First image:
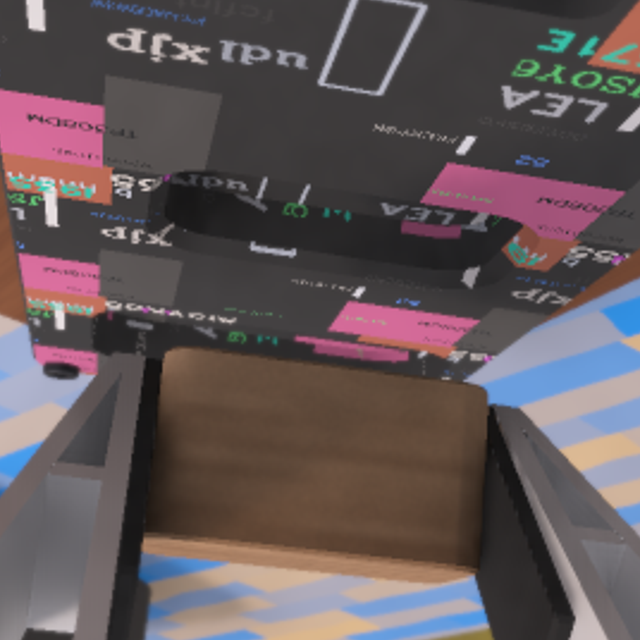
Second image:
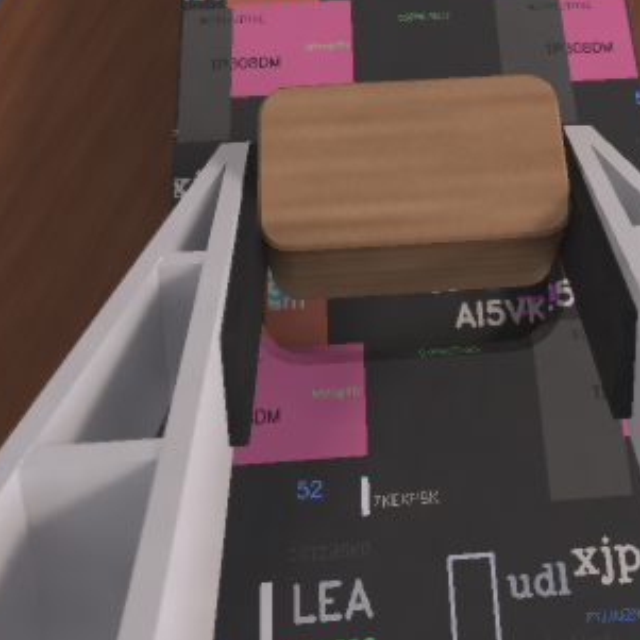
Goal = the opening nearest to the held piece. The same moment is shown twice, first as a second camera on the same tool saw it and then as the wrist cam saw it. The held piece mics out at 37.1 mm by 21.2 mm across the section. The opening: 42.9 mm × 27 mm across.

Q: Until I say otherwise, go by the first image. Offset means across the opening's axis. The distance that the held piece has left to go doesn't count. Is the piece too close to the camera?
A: Yes.

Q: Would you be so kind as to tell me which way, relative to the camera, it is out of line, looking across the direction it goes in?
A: Toward the camera
